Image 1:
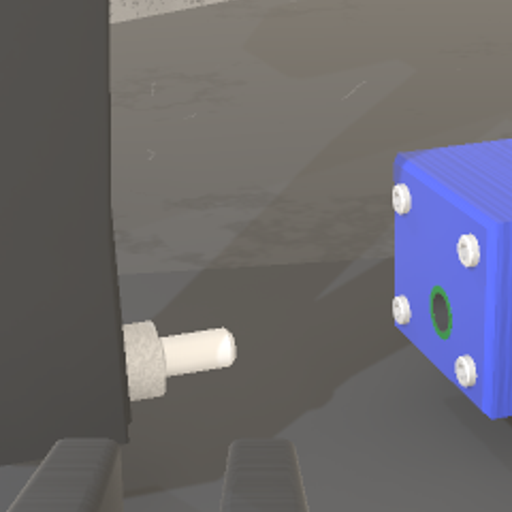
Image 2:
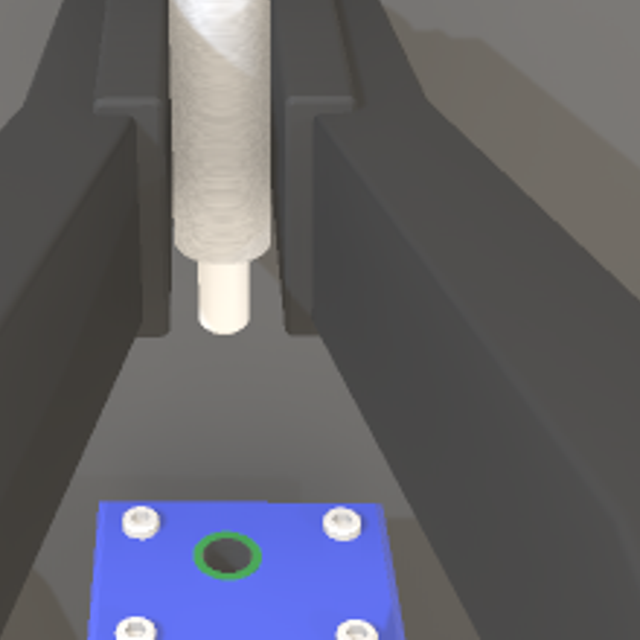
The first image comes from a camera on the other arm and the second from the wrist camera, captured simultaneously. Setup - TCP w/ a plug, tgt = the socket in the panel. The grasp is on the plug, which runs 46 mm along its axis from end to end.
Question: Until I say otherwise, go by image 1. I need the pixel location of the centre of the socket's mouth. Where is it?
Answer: (440, 312)

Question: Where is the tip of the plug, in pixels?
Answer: (232, 346)

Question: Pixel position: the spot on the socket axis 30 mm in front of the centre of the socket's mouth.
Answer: (246, 344)

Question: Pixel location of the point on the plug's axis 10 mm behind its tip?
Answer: (163, 357)

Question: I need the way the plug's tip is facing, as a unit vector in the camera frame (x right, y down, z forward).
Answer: [0.94, -0.17, 0.28]

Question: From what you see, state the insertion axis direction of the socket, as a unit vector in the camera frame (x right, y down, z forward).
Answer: [0.94, -0.17, 0.28]

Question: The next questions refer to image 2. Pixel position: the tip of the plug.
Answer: (224, 324)

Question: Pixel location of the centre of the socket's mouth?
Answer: (227, 555)

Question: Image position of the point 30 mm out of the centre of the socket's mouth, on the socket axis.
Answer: (224, 340)

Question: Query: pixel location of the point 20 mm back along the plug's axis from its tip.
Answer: (221, 166)

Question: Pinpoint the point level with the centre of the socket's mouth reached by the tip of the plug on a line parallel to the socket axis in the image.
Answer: (227, 556)

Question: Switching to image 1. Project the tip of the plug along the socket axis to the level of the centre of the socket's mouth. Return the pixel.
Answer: (440, 311)

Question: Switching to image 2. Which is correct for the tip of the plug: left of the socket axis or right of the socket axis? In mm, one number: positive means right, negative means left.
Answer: 0.0
